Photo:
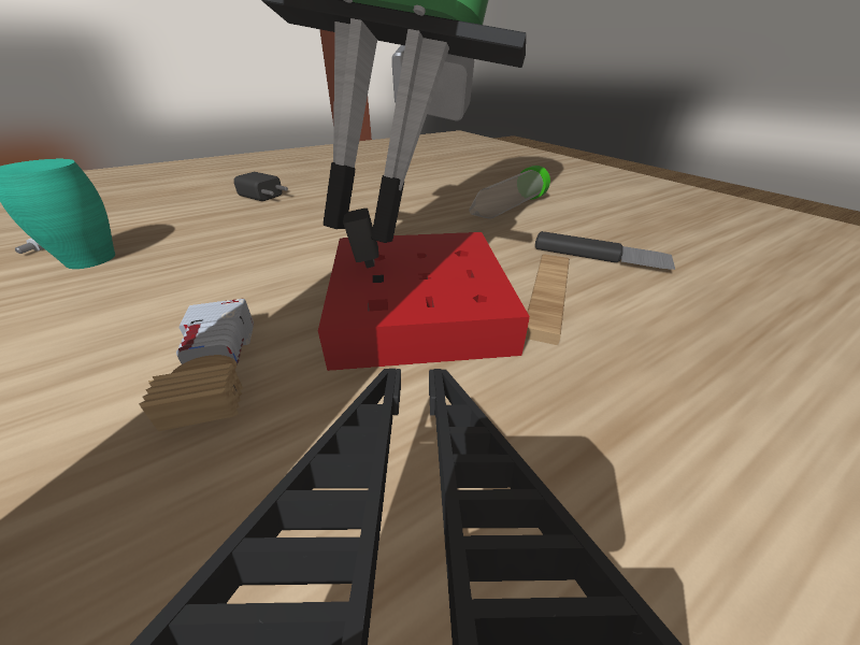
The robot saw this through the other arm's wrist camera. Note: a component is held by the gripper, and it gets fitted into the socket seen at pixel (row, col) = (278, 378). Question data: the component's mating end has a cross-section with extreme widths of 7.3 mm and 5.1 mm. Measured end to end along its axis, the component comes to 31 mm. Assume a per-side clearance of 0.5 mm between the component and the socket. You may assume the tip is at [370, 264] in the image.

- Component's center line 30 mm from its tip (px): [356, 216]
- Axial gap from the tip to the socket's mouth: 2.7 mm
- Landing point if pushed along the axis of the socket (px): [371, 269]
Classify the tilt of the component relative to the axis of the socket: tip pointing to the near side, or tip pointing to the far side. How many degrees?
Near side, 3 deg
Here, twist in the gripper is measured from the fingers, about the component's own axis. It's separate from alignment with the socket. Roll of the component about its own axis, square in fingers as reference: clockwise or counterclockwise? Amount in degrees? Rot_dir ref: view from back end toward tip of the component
Hard to tell from this view: probably between 1 deg clockwise and 39 deg counterclockwise. A closer look or another angle would help.
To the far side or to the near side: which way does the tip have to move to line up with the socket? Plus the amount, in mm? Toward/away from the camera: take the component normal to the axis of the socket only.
Near side, 12.5 mm
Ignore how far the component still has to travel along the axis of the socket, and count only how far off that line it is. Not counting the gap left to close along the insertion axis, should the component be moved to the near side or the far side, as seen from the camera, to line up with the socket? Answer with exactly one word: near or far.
near
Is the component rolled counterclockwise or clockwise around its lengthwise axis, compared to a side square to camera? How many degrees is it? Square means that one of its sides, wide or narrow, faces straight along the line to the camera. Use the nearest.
Can't tell exactly from this view: somewhere between 35 deg clockwise and 6 deg counterclockwise. A closer look or another angle would help.
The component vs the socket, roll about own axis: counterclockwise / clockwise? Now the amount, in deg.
Can't tell exactly from this view: somewhere between 27 deg clockwise and 13 deg counterclockwise. I'd look again from closer, or from another side.
